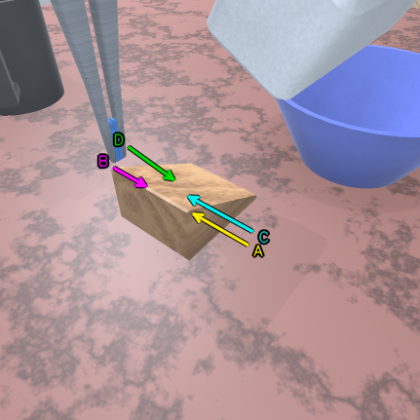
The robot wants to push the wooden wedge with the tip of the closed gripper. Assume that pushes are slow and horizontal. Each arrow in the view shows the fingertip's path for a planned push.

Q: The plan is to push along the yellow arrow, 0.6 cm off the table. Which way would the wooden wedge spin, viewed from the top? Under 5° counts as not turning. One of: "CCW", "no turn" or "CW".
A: no turn
